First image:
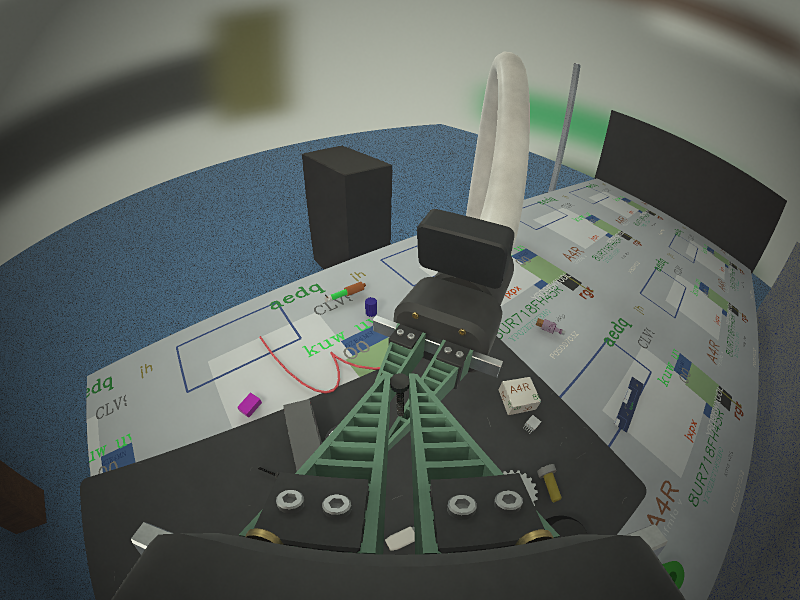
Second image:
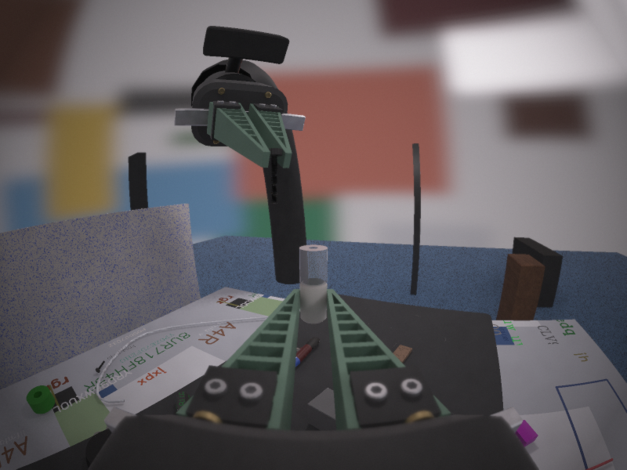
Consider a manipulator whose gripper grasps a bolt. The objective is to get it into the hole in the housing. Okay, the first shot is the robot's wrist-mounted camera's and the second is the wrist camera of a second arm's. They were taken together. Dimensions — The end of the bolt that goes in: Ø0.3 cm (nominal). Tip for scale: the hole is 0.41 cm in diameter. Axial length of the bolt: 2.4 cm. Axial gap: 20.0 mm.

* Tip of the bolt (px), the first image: (400, 413)
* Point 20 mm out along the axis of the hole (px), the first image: (364, 399)
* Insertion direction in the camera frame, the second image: [0.00, 0.99, 0.17]
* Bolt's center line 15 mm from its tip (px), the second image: (274, 170)
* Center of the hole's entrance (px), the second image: (313, 247)
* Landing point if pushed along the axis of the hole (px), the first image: (400, 434)
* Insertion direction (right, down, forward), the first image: [0.00, 0.77, 0.64]
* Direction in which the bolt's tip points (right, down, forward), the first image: [0.01, 0.76, 0.65]
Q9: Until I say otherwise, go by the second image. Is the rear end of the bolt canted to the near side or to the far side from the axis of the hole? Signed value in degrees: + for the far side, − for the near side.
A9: 1
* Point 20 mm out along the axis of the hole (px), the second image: (313, 203)
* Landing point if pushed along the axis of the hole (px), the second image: (275, 248)
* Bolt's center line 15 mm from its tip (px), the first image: (400, 394)
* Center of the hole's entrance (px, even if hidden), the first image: (367, 421)
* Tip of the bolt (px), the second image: (274, 203)
